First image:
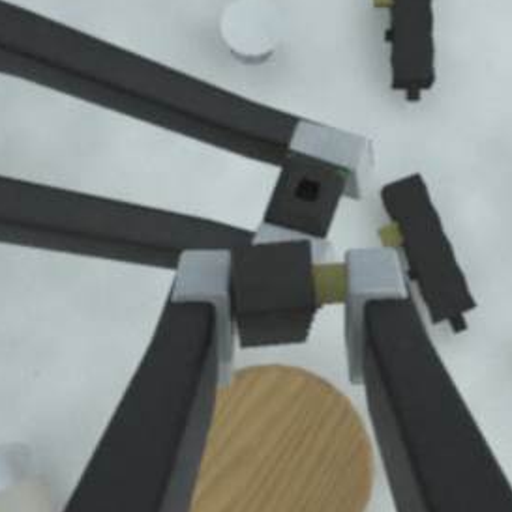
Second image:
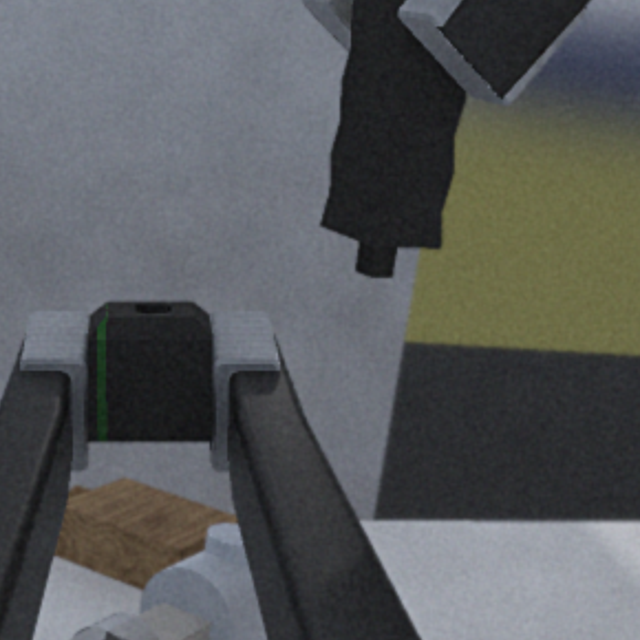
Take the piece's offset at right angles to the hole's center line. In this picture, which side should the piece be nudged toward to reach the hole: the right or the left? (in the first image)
It should be nudged toward the right.
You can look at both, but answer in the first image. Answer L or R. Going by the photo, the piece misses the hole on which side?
L
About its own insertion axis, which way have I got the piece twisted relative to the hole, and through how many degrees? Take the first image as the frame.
Counterclockwise, through 25 degrees.
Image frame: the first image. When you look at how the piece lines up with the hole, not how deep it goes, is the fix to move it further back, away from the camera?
Yes
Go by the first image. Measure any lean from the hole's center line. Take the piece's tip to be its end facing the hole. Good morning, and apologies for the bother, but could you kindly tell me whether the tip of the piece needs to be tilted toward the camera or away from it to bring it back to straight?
Toward
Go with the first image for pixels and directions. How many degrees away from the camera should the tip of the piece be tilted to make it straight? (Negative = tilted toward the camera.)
-7°
